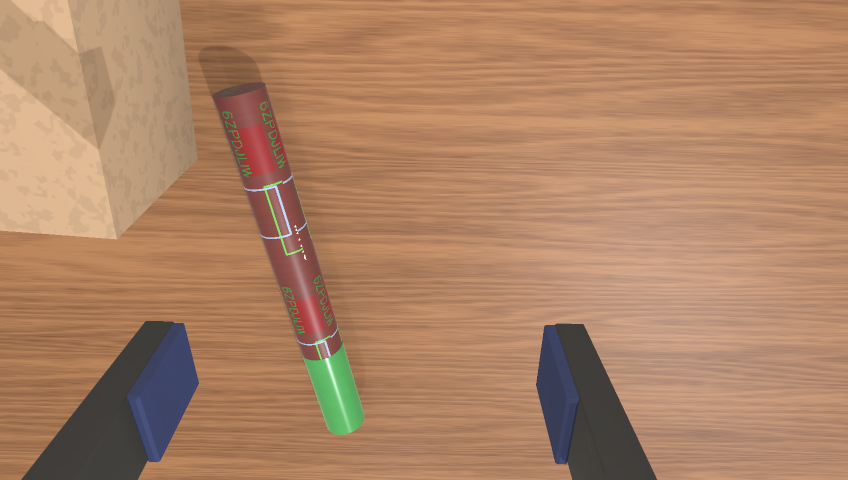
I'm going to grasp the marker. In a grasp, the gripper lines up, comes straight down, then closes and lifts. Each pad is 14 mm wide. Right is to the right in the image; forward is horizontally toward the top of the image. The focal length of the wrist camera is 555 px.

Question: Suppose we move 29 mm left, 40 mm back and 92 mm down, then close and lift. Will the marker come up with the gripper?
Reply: Yes.
